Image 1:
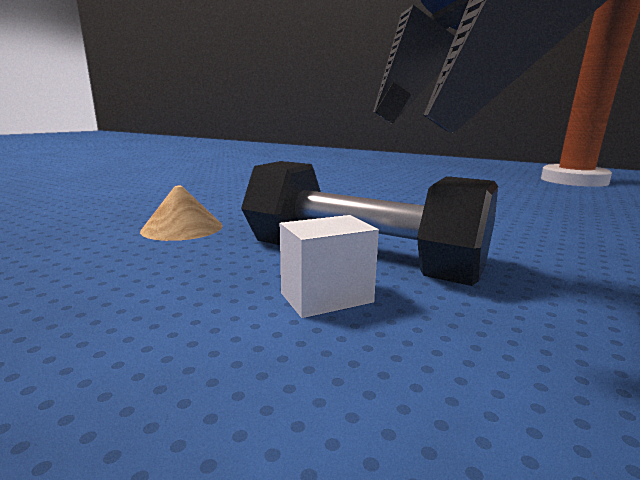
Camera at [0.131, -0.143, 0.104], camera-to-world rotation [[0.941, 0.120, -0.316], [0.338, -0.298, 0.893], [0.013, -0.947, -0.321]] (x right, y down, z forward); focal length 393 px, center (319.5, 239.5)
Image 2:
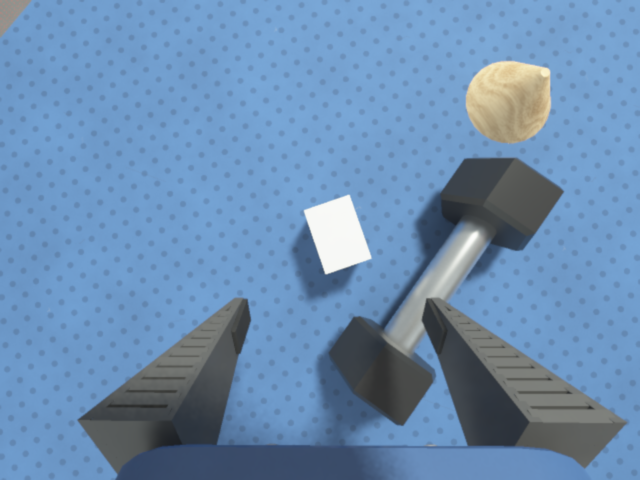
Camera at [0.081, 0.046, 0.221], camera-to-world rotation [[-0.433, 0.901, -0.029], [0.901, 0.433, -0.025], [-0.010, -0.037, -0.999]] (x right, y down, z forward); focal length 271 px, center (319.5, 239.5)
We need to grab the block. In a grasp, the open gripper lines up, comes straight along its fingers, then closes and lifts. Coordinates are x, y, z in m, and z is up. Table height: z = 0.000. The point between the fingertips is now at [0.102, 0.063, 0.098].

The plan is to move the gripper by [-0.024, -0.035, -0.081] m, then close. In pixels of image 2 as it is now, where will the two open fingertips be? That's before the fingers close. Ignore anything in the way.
[251, 236] and [355, 236]

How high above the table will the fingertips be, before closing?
0.017 m

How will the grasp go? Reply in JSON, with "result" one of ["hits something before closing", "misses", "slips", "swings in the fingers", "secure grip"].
{"result": "hits something before closing"}
